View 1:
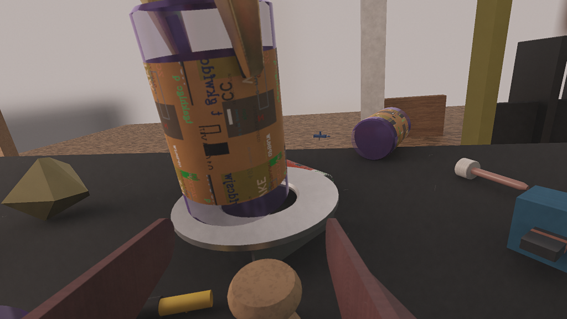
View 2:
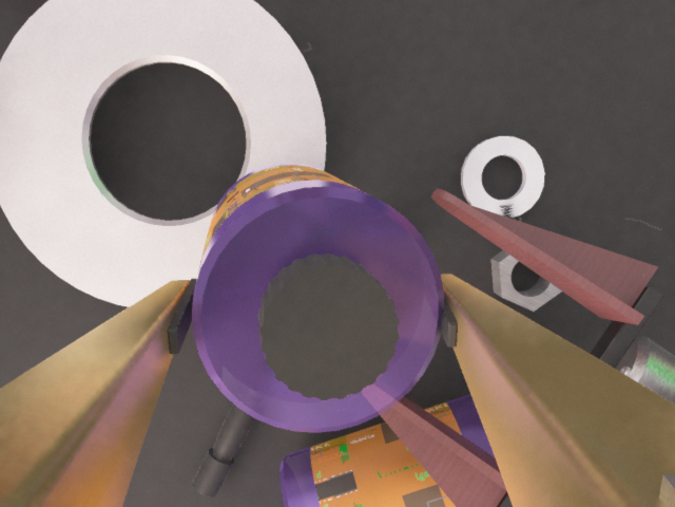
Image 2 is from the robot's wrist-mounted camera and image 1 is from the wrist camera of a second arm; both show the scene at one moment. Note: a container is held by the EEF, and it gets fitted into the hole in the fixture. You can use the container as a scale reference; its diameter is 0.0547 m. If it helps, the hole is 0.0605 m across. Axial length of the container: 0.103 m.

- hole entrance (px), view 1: (259, 196)
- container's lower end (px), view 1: (239, 194)
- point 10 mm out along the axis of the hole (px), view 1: (257, 184)
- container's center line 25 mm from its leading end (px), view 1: (231, 153)
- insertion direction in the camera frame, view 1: [0.09, 0.95, 0.30]
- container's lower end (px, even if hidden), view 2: (288, 242)
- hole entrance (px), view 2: (166, 141)
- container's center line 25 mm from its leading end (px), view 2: (295, 256)
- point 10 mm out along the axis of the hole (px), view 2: (160, 140)
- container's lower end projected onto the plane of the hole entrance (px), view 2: (292, 235)
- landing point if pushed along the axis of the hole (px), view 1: (246, 242)
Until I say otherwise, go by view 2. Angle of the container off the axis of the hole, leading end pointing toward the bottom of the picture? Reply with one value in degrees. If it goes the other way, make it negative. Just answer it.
-4.6
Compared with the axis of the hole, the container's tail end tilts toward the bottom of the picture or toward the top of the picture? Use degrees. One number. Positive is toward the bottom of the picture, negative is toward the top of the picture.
+4.6
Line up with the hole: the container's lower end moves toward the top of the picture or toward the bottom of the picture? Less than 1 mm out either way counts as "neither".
up
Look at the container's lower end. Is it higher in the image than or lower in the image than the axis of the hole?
lower
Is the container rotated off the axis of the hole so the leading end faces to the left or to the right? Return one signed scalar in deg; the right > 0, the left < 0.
-7.1
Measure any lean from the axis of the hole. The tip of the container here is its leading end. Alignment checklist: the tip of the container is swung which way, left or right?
left
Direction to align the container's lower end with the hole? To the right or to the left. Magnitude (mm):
left, 48 mm
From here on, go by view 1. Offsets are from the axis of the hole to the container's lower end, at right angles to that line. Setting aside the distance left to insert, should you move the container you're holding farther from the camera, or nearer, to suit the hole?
Farther
